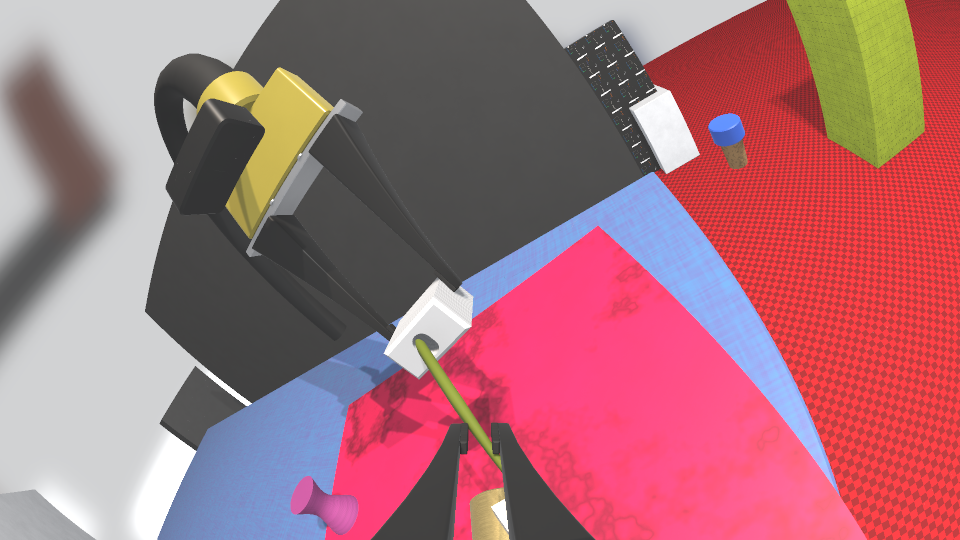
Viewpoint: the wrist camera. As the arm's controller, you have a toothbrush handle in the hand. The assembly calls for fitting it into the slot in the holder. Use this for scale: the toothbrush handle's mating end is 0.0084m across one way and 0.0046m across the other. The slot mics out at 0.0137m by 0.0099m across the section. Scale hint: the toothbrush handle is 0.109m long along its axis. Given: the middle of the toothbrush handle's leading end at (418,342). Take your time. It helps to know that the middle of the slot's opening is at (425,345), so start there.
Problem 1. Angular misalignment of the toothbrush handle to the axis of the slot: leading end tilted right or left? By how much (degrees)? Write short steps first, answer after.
Leading end at (418,342)
50 mm back along its center line: (468,418)
If it were straight, that would be at (396,411)
The difference has a component of 72.9 px right
At about 2.79 px/mm, that's 72.9 / 2.79 = 26.1 mm
Its tail end leans asin(26.1 / 50) = 31° that way, so its leading end points left
Answer: Left, 31°
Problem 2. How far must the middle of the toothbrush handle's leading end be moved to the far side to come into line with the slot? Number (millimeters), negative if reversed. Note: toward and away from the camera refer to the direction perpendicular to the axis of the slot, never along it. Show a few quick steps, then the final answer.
Leading end at (418,342), slot at (425,345)
Gap along the axis ≈ 2.5 mm
Pushed straight in, it lands at (419,340)
Its miss has a component of 2.6 px to the near side
Scale that way ≈ 1.8 px/mm
Offset = 2.6 / 1.8 = 1.4 mm
Answer: 1.4
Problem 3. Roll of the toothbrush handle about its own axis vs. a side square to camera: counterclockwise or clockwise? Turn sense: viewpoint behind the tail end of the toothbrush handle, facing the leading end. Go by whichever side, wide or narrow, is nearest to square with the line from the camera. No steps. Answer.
Clockwise
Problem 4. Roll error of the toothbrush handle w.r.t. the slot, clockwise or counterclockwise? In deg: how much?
Clockwise, 36°
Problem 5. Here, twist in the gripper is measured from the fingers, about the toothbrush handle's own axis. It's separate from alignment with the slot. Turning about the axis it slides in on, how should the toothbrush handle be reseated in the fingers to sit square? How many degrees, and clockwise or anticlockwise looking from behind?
9 degrees clockwise
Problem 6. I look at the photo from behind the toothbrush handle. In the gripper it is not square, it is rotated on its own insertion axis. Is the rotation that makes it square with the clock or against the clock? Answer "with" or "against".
with
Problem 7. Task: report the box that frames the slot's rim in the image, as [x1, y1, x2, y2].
[412, 333, 439, 356]
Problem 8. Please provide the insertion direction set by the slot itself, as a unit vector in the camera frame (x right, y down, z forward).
[0.01, -0.30, 0.96]
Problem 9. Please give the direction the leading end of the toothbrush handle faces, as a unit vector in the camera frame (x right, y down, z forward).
[-0.49, -0.42, 0.77]
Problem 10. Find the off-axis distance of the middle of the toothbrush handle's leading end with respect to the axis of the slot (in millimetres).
3.8 mm
